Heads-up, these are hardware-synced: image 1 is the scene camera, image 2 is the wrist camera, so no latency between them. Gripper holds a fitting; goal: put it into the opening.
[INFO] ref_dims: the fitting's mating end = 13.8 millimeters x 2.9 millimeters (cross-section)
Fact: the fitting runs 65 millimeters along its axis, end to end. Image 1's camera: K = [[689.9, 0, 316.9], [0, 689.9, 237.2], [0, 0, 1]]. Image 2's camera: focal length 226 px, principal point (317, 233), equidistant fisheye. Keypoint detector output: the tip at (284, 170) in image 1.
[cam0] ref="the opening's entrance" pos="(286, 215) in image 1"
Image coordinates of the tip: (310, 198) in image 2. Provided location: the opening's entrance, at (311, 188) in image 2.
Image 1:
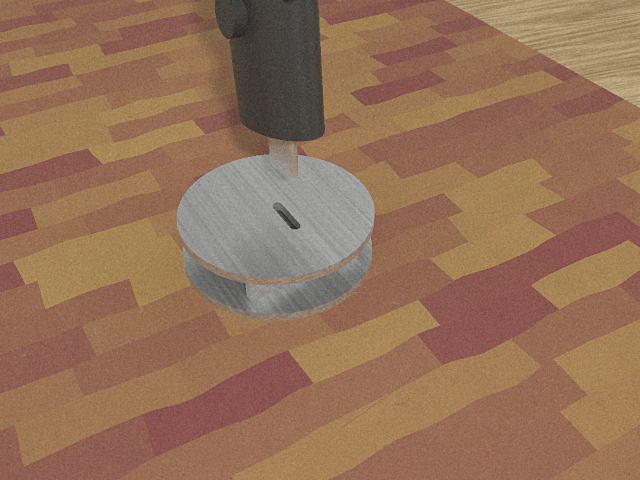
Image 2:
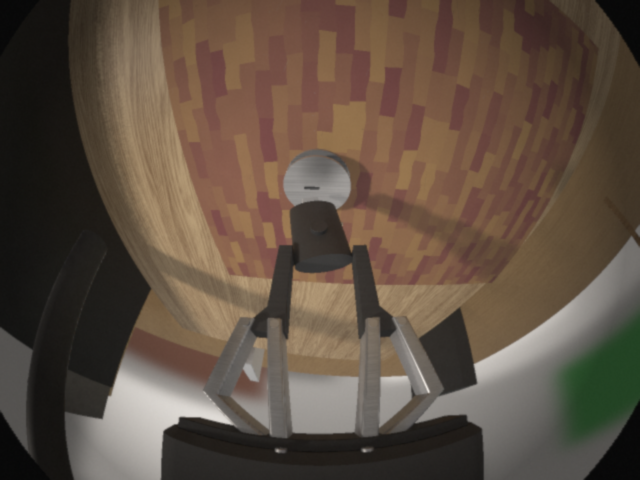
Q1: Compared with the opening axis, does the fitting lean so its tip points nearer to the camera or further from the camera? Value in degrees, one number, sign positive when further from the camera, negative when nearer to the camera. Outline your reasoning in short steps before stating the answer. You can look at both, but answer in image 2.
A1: Tip at (310, 198)
50 mm back along its center line: (320, 245)
If it were straight, that would be at (303, 243)
The difference has a component of 1.2 px further from the camera
At about 1.05 px/mm, that's 1.2 / 1.05 = 1.1 mm
Its tail end leans asin(1.1 / 50) = 1° that way, so its tip points nearer to the camera
Answer: -1
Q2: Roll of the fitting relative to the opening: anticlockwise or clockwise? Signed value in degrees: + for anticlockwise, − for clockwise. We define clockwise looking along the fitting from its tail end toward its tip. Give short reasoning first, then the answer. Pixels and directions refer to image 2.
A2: Across its tip, its midline runs from (302, 199) to (317, 198)
Matched to the opening, that would run from (302, 199) to (317, 198)
So it's rolled about 0°
Answer: 0
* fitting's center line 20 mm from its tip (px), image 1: (278, 101)
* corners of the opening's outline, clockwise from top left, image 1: (270, 204), (279, 201), (302, 226), (292, 230)
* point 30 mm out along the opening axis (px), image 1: (282, 128)
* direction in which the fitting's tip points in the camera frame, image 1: [0.06, 0.88, 0.47]
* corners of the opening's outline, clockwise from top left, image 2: (303, 186), (319, 186), (319, 190), (304, 189)
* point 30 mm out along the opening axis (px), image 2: (308, 208)
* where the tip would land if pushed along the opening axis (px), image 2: (311, 188)
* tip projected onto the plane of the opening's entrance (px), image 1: (286, 215)
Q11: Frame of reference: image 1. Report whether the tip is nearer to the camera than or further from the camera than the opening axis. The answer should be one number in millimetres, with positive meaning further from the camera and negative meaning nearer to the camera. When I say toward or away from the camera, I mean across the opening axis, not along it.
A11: 0.0
